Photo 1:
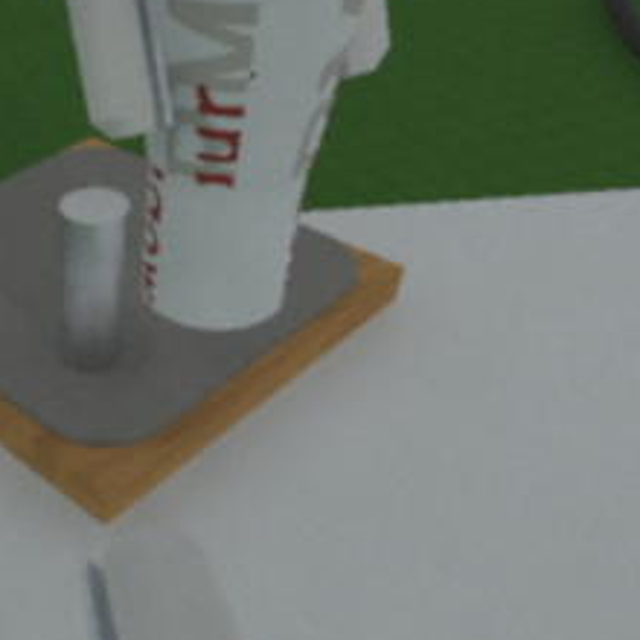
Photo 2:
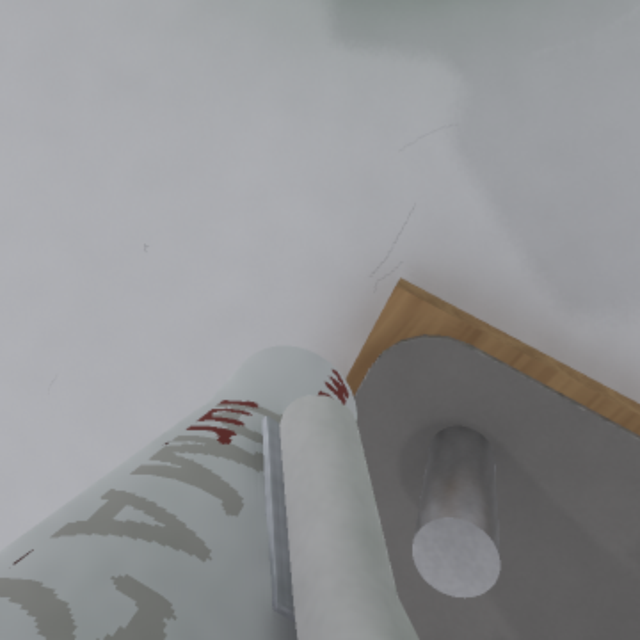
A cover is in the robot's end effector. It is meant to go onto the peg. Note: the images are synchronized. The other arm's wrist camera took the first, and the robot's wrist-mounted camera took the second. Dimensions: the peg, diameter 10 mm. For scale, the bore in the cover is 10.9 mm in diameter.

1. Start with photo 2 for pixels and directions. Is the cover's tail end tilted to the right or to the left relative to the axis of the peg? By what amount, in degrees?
1° right
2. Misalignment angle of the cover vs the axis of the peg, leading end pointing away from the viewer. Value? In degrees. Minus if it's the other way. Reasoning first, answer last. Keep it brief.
If it were straight, the cover would be seen about 27° from end-on
It's seen about 28° from end-on
Its tail end leans 28 - 27 = 1° away from the viewer, so its leading end points toward the viewer
Final answer: -1
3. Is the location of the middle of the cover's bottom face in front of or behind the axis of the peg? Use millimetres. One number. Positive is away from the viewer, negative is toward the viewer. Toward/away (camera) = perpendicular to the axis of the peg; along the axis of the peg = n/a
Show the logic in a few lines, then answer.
Photo 2: leading end at (291, 408), peg at (455, 557)
Photo 1: leading end at (211, 291), peg at (94, 205)
Let g be the gap along the axis, d the offset away from photo 2's camera, and s the offset to the right in photo 2
s ≈ -23.8 mm
In photo 2 it looks -13.0 mm out along the axis: 0.53 g + 0.82 d + 0.21 s = -13.0
In photo 1 it looks -10.4 mm out along the axis: 0.86 g + 0.42 d + 0.27 s = -10.4
Solving: g = 0.2 mm, d = -9.9 mm
Final answer: -9.9
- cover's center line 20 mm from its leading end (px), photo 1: (230, 135)
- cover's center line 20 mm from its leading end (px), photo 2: (239, 492)
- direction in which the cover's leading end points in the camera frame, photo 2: [0.33, -0.15, 0.93]
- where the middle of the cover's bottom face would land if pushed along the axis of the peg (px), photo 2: (292, 406)
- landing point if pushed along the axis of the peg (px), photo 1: (210, 294)
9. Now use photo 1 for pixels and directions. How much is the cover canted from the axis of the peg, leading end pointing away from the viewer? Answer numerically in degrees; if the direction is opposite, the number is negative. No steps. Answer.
-3
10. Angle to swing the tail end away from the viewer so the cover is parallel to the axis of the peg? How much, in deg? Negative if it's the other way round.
-3
